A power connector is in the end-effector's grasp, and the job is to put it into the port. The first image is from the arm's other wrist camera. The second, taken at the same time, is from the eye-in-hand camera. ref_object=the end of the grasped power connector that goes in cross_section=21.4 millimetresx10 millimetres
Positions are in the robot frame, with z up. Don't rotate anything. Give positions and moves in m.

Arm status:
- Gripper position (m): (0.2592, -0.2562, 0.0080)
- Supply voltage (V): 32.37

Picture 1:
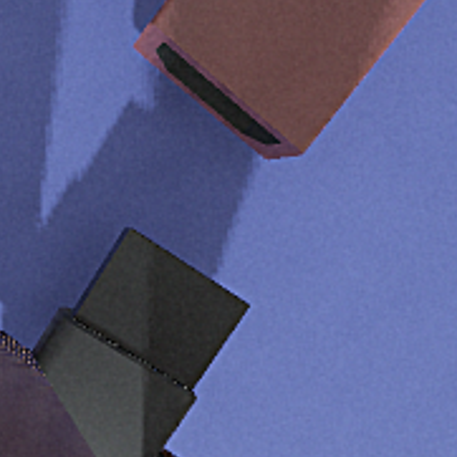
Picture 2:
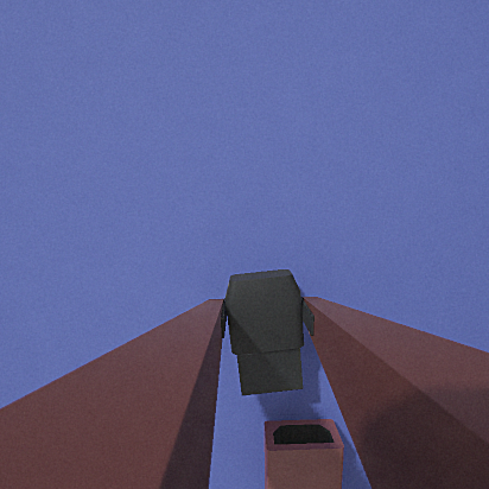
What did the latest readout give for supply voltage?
32.37 V
